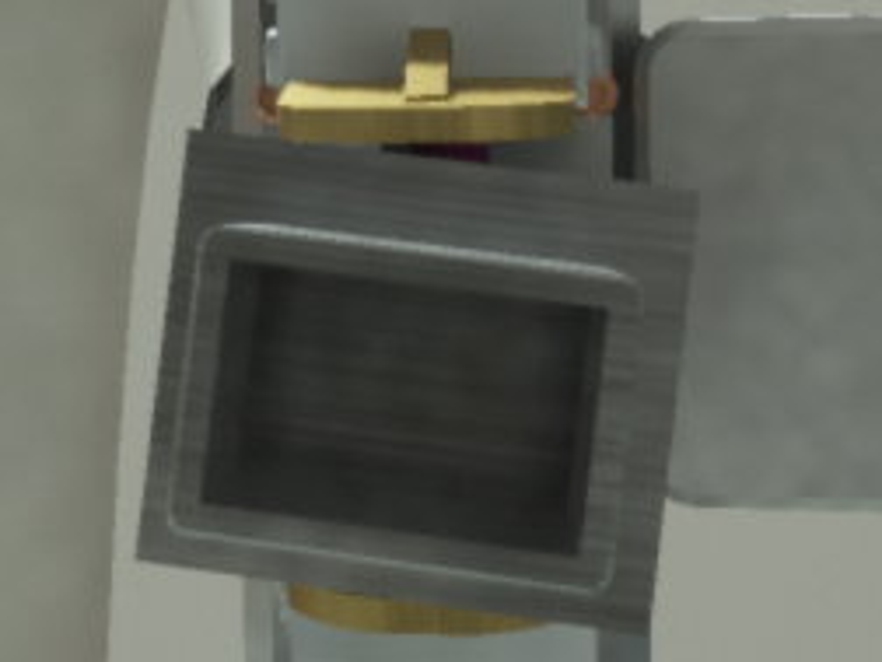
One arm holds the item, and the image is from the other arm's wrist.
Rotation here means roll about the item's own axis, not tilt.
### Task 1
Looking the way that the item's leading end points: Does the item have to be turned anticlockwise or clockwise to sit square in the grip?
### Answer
Clockwise
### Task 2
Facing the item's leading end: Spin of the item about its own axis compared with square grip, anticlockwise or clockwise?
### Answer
Clockwise
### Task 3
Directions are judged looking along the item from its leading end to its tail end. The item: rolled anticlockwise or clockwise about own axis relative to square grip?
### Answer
Clockwise
